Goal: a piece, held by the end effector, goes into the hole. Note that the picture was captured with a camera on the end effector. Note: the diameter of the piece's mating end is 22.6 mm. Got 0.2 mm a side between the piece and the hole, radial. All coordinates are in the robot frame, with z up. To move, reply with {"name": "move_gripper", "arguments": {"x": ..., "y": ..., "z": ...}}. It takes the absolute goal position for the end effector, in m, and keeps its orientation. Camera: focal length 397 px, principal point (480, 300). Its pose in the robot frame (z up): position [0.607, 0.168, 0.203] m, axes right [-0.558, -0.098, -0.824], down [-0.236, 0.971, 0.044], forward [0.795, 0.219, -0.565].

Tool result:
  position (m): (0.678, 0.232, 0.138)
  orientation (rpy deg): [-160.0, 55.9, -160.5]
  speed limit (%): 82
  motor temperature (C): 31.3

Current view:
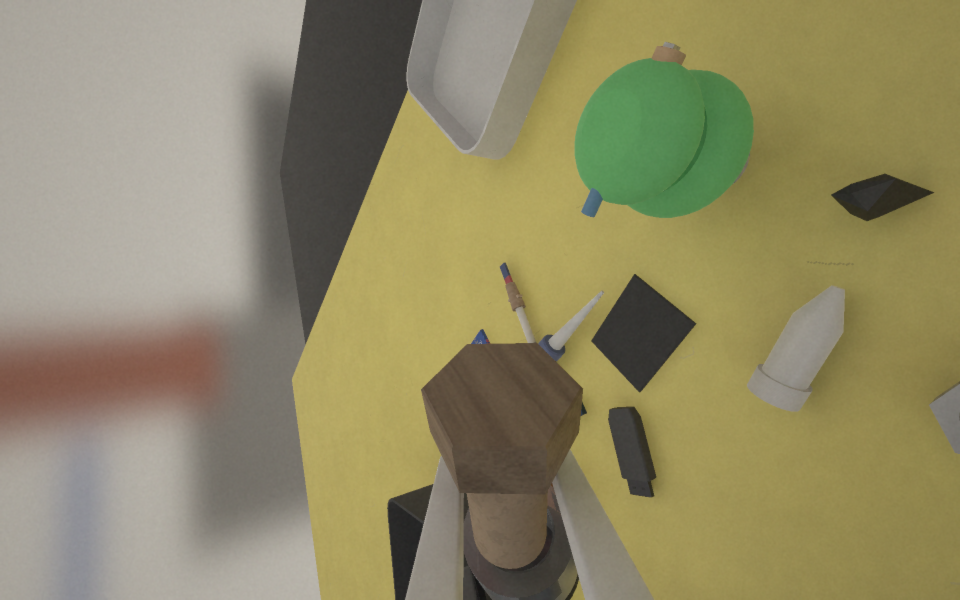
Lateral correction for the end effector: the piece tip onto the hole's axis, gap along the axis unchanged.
{"name": "move_gripper", "arguments": {"x": 0.679, "y": 0.231, "z": 0.136}}
